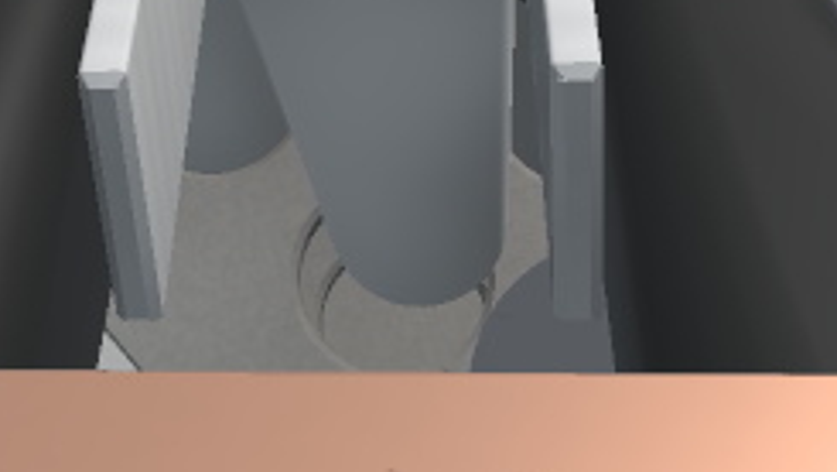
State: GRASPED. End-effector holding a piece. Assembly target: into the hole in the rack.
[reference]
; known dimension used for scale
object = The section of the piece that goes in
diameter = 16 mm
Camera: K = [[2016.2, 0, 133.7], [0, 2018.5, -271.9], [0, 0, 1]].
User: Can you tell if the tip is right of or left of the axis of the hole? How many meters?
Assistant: Right, 0.003 m
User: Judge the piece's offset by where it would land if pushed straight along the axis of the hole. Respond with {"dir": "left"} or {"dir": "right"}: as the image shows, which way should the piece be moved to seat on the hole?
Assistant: {"dir": "left"}
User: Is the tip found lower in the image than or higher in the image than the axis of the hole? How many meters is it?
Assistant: Higher, 0.005 m
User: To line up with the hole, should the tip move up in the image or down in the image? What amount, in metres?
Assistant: Down, 0.005 m
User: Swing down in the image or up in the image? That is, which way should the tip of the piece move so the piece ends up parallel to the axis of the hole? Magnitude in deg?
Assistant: 0.0°
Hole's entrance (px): (391, 276)
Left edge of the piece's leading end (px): (337, 220)
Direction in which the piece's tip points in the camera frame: [0.16, 0.42, 0.89]
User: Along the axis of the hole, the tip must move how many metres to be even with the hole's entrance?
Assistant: Hard to tell from nearly end-on: about 0.000 to 0.014 m. A look from the side would settle it.
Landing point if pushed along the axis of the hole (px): (417, 217)
